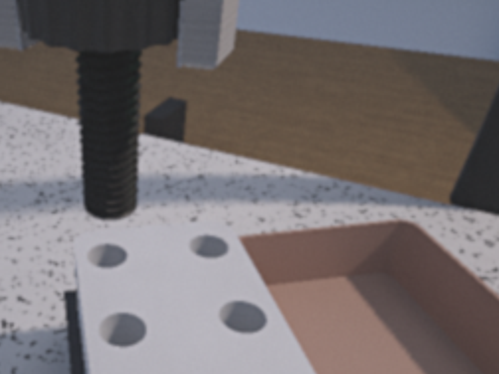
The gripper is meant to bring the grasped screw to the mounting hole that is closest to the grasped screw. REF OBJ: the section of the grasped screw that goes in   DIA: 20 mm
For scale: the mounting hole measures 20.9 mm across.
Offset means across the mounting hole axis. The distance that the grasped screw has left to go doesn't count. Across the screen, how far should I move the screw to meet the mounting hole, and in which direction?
4.4 mm to the right

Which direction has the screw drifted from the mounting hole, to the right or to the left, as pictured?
It has drifted to the left.
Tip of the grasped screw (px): (110, 206)
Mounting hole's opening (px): (122, 329)
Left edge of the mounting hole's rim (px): (98, 329)
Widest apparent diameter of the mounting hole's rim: 48 px
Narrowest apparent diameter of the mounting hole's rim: 34 px
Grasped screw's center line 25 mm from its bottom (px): (109, 141)
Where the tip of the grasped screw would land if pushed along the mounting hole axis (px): (112, 327)
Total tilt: 1°
